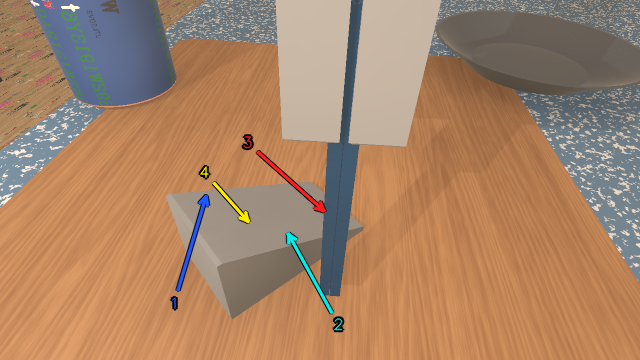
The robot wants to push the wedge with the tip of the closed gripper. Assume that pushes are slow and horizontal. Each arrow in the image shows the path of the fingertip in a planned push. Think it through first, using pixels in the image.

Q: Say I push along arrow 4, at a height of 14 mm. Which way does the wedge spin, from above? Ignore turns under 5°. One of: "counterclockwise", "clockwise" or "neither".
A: Center of mass: (257, 234)
Path: (214, 183) to (248, 221)
The line of the push goes through the center of mass.
That leaves almost no lever to turn it.
Answer: neither
